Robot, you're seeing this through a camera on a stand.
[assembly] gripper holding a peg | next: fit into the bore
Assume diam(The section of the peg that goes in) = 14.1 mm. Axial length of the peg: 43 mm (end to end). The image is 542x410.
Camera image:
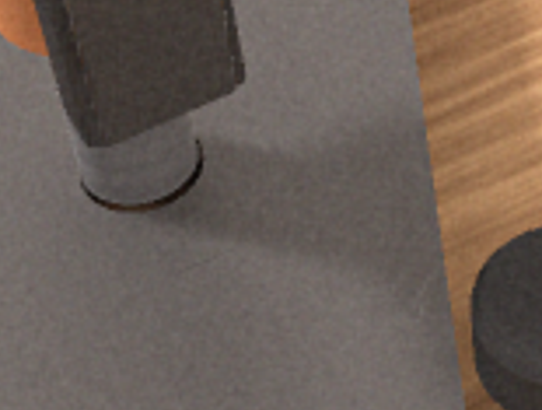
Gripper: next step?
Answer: It's lined up and straight, so push it straight in.
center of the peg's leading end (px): (139, 159)
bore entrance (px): (142, 165)
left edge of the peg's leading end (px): (80, 174)
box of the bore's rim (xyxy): [80, 120, 203, 212]
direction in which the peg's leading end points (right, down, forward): [-0.01, 0.74, 0.68]
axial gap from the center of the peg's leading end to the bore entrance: 1 mm
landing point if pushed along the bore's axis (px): (141, 167)
